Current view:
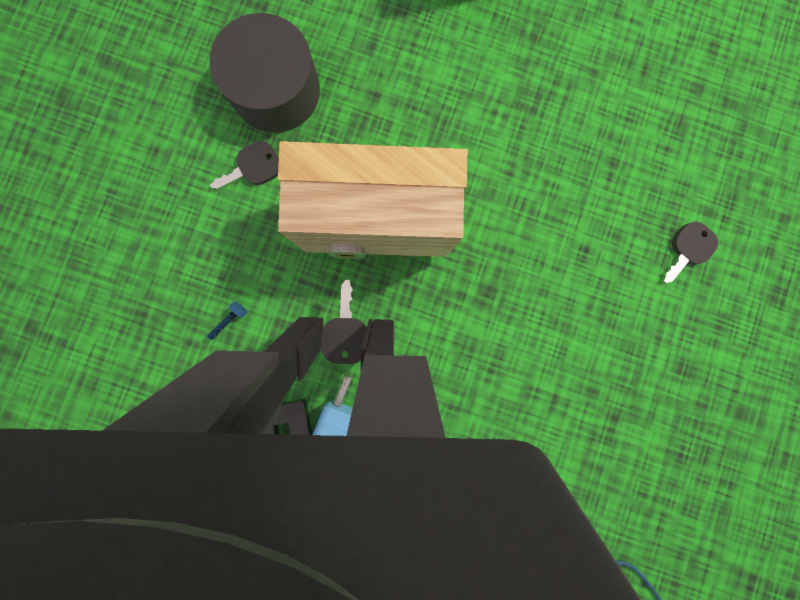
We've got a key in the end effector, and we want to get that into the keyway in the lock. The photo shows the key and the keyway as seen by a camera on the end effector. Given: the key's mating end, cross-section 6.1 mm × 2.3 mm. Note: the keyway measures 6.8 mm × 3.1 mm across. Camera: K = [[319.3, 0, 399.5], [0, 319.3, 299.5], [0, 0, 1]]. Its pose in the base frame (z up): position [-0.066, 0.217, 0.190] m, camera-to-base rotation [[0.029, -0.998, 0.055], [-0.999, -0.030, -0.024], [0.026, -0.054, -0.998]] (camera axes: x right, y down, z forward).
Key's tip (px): [347, 280]
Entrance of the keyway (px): [346, 255]
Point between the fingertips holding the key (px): [346, 331]
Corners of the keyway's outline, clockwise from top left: [339, 254], [352, 255], [353, 256], [340, 255]
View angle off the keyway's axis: 79 degrees
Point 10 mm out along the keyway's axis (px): [346, 274]
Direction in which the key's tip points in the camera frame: [0.03, -1.00, 0.09]
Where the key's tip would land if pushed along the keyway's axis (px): [348, 255]
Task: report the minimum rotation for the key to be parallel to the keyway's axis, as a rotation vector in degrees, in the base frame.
[0, -2, 0]
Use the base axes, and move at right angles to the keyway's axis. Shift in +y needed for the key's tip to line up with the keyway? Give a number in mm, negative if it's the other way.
0.9
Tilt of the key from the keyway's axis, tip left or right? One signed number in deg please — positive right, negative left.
0
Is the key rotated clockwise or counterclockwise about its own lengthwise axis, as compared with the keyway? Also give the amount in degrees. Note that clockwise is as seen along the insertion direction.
Can't tell exactly from this view: probably between 29 degrees clockwise and 11 degrees counterclockwise. I'd look again from closer, or from another side.
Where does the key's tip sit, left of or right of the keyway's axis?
Right
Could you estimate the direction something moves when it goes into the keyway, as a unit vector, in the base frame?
[1.00, 0.00, 0.00]
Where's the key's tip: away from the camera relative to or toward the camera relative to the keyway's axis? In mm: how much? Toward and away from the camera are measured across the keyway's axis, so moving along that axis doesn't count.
Unclear from this view: probably between 9.0 mm toward and 4.0 mm away. A closer look or another angle would help.
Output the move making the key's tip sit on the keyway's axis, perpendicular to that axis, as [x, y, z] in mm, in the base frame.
[0.0, 0.9, 0.5]
